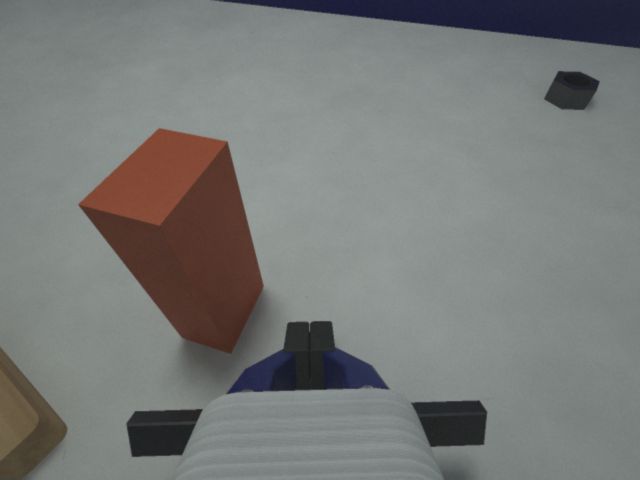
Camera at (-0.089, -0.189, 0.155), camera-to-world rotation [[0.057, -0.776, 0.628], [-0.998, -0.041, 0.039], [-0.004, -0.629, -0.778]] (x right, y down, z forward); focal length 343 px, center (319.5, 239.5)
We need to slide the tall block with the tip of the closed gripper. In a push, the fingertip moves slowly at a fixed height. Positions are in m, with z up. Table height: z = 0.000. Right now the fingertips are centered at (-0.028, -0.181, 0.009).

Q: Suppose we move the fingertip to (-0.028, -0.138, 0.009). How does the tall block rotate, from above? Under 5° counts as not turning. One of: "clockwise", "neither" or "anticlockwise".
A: clockwise

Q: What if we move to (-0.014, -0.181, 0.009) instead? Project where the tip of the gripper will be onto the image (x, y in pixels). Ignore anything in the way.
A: (312, 311)

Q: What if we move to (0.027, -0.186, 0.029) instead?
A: (327, 218)

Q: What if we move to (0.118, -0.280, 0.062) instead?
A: (496, 70)
